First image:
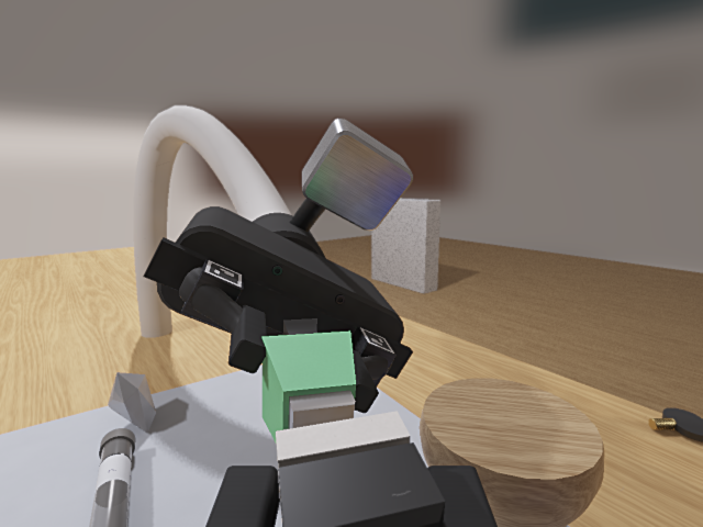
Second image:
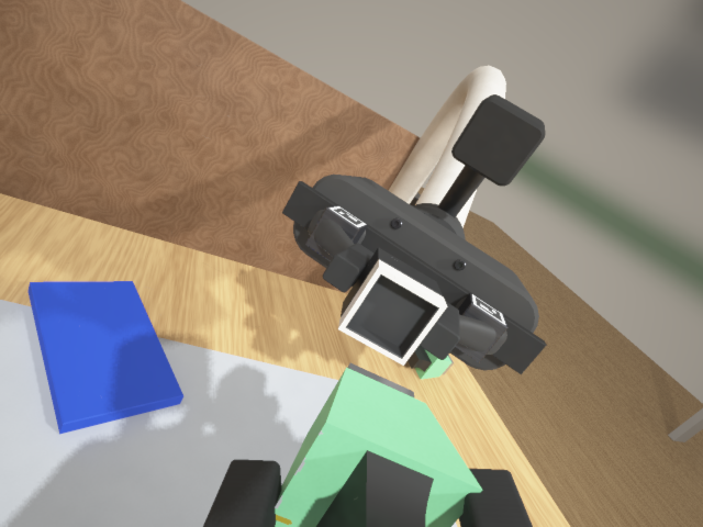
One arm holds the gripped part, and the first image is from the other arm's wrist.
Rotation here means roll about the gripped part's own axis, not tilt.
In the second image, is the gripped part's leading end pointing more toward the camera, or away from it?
away

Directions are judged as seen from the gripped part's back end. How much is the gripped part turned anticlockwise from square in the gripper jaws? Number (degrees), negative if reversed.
-26.9

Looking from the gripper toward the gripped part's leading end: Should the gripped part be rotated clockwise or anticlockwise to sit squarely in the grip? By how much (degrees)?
anticlockwise, 26.9°

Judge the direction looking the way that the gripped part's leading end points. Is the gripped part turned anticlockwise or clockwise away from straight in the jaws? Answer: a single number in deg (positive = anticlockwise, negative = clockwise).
-26.9
